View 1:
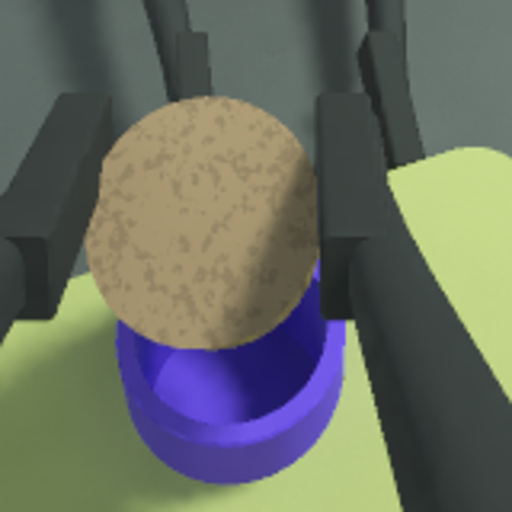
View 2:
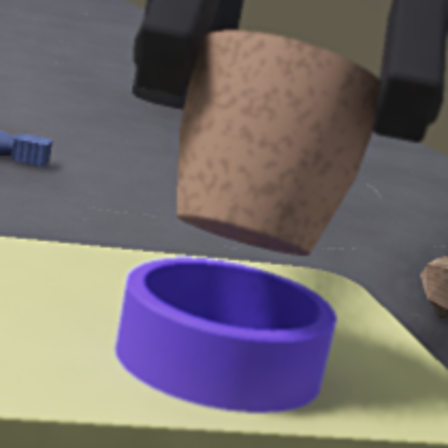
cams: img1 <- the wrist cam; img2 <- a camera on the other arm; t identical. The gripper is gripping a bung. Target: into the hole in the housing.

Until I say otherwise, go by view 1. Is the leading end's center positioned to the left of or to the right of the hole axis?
Right
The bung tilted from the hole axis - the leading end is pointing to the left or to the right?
Right
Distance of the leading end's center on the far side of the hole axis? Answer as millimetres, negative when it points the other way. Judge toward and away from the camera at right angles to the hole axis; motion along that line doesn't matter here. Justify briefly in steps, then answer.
View 1: leading end at (230, 249), hole at (231, 321)
View 2: leading end at (242, 235), hole at (232, 294)
Let g be the gap along the axis, d the offset away from view 1's camera, and s the offset to the right in view 1
s ≈ 0.7 mm
In view 1 it looks 9.4 mm out along the axis: 0.47 g + 0.88 d = 9.4
In view 2 it looks 9.0 mm out along the axis: 0.94 g - 0.33 d - 0.03 s = 9.0
Solving: g = 11.2 mm, d = 4.7 mm
Answer: 4.7
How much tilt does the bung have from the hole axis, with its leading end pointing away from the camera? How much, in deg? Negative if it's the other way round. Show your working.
Leading end at (230, 249)
20 mm back along its center line: (210, 224)
If it were straight, that would be at (223, 164)
The difference has a component of 50.0 px nearer to the camera
At about 6.69 px/mm, that's 50.0 / 6.69 = 7.5 mm
Its back end leans asin(7.5 / 20) = 22° that way, so its leading end points further from the camera
Answer: 22
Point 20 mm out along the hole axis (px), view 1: (225, 245)
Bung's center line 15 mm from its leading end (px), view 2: (270, 140)
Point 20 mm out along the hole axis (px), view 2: (257, 172)
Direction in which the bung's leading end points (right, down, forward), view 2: [-0.29, 0.96, -0.04]
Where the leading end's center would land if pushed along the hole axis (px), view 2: (228, 303)
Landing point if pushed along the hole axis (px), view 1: (233, 290)
